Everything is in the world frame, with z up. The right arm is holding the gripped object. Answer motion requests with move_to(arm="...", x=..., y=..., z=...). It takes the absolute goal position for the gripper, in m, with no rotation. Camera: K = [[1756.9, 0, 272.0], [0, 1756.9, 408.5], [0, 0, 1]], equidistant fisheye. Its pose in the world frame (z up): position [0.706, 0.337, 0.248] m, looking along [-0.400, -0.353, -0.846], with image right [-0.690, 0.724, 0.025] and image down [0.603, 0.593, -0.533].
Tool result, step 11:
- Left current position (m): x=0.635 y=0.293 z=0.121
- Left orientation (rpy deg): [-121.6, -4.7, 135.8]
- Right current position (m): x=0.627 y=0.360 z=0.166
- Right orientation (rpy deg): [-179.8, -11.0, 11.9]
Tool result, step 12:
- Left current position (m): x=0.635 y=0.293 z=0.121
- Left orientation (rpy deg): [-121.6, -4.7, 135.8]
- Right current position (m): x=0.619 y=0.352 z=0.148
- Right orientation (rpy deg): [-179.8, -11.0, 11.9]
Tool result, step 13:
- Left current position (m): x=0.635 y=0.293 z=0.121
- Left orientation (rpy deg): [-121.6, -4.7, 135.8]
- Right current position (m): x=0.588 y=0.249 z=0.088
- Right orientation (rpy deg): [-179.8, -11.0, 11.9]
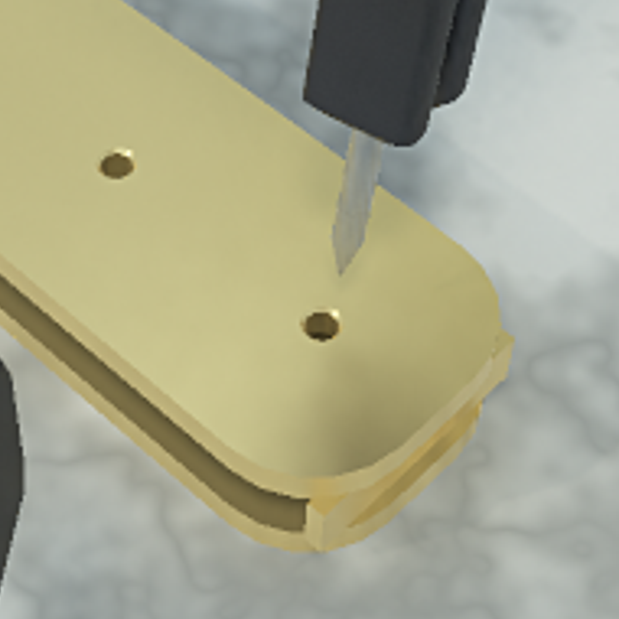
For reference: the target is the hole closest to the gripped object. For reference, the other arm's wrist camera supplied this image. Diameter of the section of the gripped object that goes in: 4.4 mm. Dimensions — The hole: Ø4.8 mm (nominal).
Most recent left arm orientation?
[-121.6, -4.7, 135.8]
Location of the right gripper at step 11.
x=0.627 y=0.360 z=0.166
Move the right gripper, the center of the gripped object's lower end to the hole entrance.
move_to(arm="right", x=0.591, y=0.249, z=0.078)
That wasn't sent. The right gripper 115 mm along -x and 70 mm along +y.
move_to(arm="right", x=0.473, y=0.319, z=0.088)
